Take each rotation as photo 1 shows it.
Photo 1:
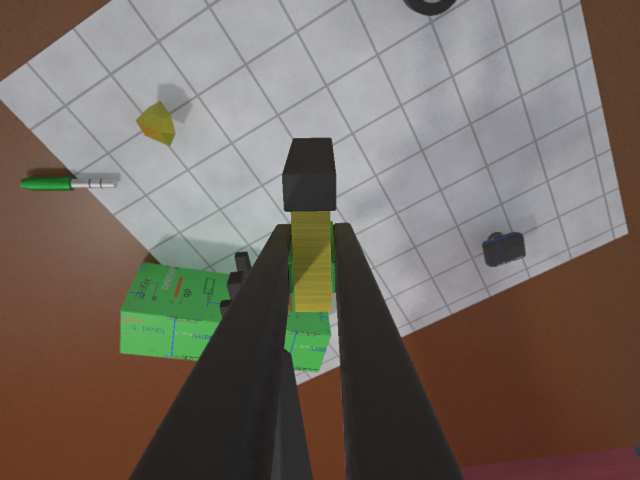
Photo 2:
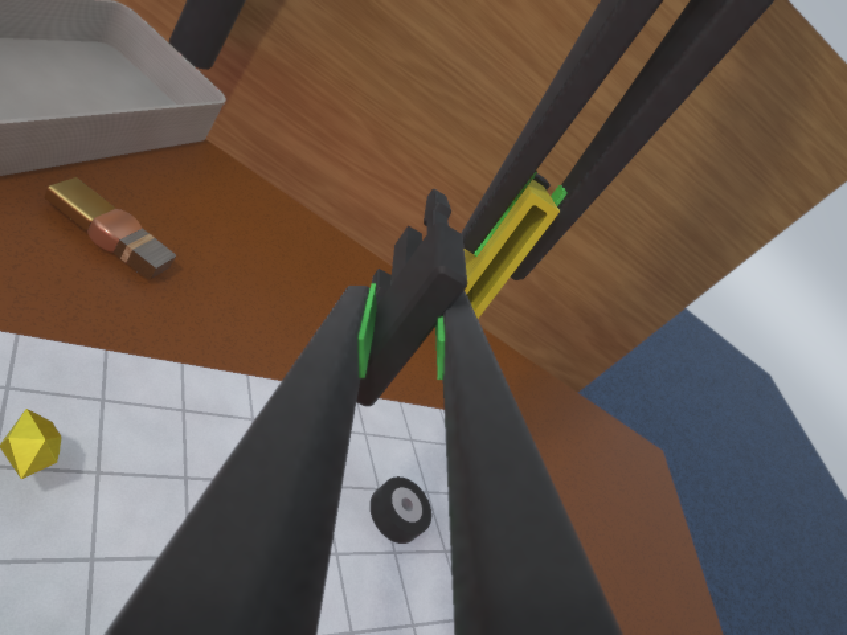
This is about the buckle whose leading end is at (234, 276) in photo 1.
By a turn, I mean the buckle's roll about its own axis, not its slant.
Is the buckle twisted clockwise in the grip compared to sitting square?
no
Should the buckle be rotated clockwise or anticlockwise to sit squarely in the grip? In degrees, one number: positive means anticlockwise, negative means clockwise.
-32
